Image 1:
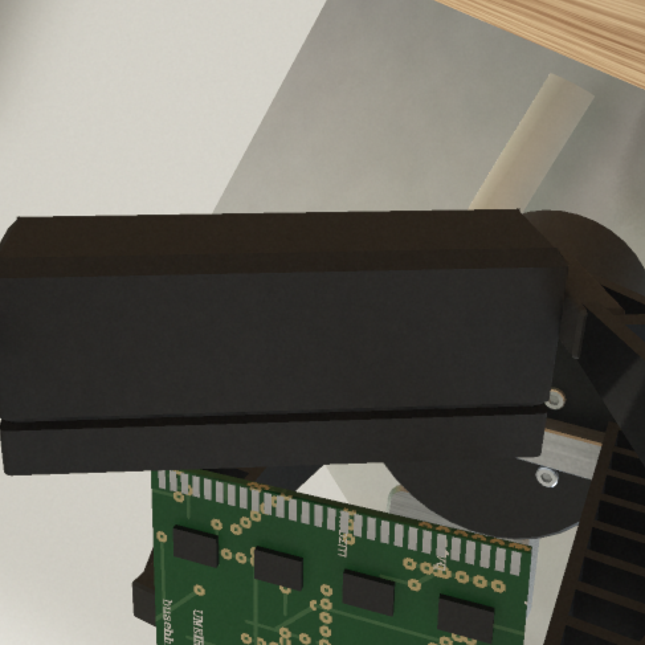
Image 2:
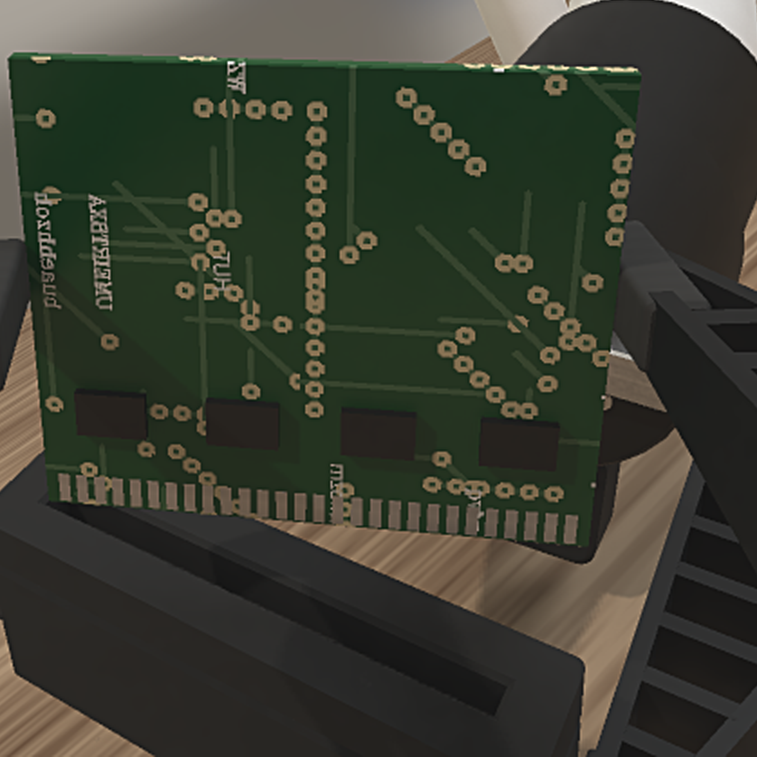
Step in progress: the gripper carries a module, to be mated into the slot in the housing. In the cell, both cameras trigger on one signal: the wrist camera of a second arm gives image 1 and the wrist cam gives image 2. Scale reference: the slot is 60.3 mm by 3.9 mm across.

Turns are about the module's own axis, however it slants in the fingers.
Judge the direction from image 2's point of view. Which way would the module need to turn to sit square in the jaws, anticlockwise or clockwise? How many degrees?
9.8° anticlockwise
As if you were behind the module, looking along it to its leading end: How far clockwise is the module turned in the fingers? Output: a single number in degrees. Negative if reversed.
9.8
